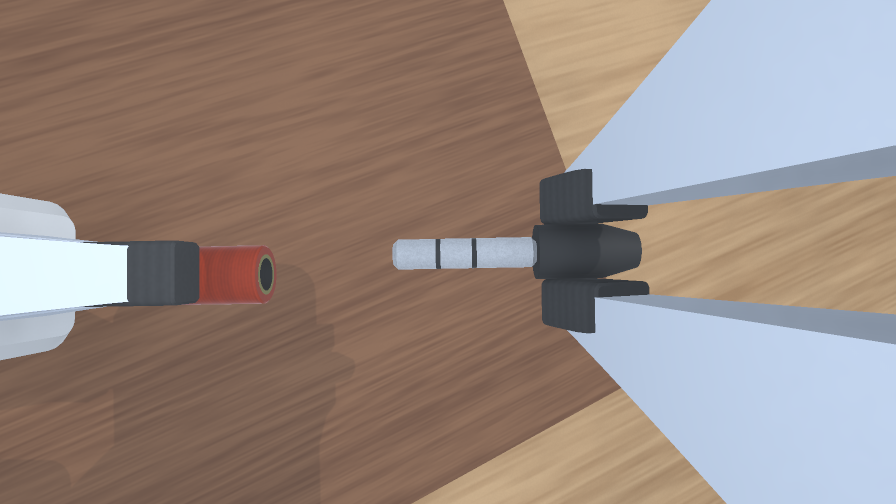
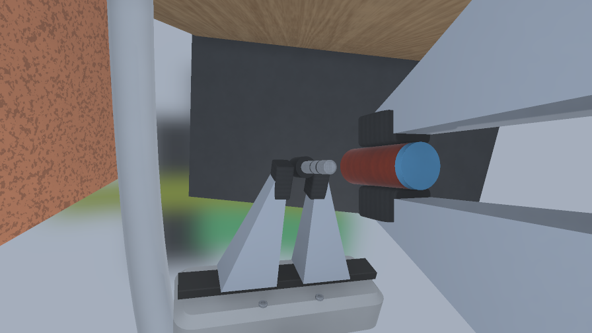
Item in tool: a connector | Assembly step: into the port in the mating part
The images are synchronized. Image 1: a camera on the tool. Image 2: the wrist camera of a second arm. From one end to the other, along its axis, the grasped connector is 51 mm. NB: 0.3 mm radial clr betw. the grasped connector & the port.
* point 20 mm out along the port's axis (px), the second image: (330, 166)
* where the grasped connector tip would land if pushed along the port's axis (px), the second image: (364, 167)
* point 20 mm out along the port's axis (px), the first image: (359, 272)
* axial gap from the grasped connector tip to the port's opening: 27.5 mm
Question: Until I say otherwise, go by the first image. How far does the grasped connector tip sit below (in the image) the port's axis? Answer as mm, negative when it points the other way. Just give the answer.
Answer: -3.7
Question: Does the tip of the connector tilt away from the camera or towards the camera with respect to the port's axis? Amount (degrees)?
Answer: 0 degrees
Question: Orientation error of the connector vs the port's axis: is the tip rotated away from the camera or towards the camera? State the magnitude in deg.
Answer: 0 degrees
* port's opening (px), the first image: (266, 274)
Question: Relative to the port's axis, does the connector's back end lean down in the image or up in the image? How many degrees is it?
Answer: 0 degrees
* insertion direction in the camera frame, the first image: [-1.00, 0.02, 0.02]
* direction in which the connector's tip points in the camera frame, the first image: [-1.00, 0.02, 0.02]
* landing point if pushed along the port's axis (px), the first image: (265, 257)
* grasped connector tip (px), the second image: (331, 167)
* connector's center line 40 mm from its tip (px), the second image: (299, 167)
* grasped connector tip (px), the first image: (393, 254)
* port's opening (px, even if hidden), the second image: (355, 166)
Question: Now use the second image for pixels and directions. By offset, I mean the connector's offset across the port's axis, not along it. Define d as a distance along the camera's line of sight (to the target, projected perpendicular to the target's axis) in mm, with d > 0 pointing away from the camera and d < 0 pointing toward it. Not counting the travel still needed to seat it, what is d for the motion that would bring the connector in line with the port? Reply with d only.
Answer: -3.7
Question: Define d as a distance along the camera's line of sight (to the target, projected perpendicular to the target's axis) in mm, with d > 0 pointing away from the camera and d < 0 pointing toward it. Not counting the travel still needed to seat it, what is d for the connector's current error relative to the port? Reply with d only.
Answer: 3.7
